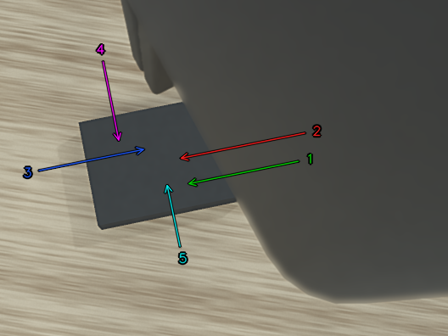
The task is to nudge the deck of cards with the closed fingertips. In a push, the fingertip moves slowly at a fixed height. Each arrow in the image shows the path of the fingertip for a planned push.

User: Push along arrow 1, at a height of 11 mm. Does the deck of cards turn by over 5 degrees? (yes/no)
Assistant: yes

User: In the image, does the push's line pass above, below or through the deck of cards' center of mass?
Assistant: Below it

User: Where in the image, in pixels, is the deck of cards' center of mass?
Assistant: (163, 161)

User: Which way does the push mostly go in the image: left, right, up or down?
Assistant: left

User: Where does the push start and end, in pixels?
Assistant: From (298, 161) to (189, 183)
